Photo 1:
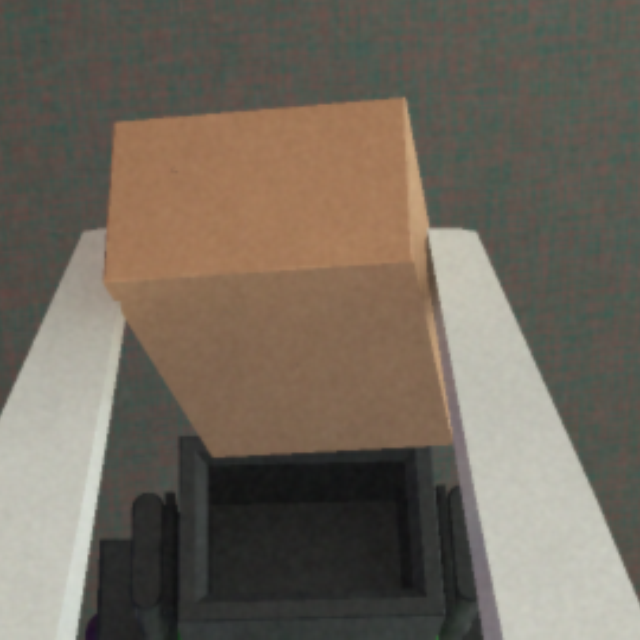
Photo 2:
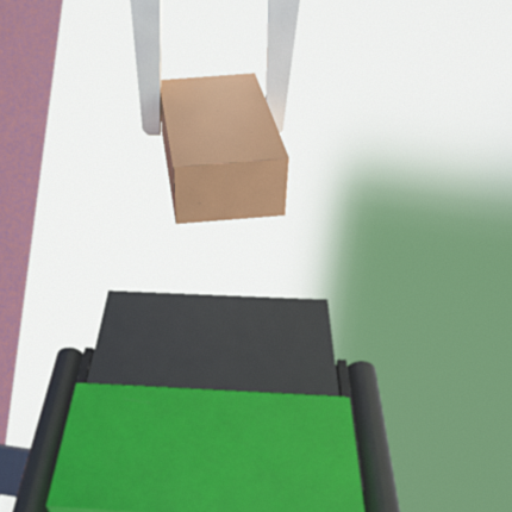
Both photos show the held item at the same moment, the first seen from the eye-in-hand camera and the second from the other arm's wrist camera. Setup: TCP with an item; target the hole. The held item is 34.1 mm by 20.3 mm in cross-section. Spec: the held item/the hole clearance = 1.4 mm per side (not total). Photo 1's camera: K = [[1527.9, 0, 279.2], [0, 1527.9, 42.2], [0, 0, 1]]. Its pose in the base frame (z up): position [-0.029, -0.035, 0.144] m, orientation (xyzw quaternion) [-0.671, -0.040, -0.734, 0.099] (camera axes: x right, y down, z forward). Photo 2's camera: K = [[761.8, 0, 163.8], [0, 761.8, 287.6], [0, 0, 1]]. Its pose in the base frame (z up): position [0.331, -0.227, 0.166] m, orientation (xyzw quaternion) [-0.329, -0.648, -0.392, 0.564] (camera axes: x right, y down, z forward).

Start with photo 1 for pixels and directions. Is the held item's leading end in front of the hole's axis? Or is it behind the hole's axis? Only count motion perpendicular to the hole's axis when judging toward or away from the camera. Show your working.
Photo 1: tip at [330, 382], hole at [308, 522]
Photo 2: tip at [231, 192], hole at [214, 349]
Let g be the gap along the axis, d the offset away from photo 1's camera, and s the offset to the right in photo 1
s ≈ 2.1 mm
In photo 1 it looks 19.5 mm out along the axis: 0.27 g + 0.96 d - 0.01 s = 19.5
In photo 2 it looks 47.0 mm out along the axis: 0.69 g - 0.71 d + 0.09 s = 47.0
Solving: g = 68.8 mm, d = 1.0 mm
Final answer: behind

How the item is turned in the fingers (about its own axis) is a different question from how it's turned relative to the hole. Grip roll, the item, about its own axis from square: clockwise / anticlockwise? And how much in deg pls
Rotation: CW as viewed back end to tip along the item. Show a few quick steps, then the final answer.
Across its tip, its midline runs from [214, 389] to [448, 375]
Square in the fingers, that would run from [214, 389] to [448, 375]
So it's rolled about 0°
Final answer: 0°

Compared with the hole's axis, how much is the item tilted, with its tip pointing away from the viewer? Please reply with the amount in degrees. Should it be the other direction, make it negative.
+1

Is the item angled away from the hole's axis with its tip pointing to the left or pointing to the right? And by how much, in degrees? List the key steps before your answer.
Tip at [330, 382]
50 mm back along its center line: [272, 230]
If it were straight, that would be at [342, 228]
The difference has a component of 69.3 px to the left
At about 8.54 px/mm, that's 69.3 / 8.54 = 8.1 mm
Its back end leans asin(8.1 / 50) = 9° that way, so its tip points to the right
Final answer: 9° right

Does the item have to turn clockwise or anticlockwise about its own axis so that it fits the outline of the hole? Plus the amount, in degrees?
1° anticlockwise
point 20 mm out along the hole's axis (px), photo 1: [310, 489]
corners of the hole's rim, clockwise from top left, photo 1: [206, 462], [405, 457], [414, 585], [206, 591]
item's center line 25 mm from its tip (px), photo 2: [220, 151]
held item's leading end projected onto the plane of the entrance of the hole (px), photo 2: [224, 352]
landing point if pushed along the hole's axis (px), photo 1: [320, 518]

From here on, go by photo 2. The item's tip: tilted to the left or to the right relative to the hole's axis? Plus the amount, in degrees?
9° right
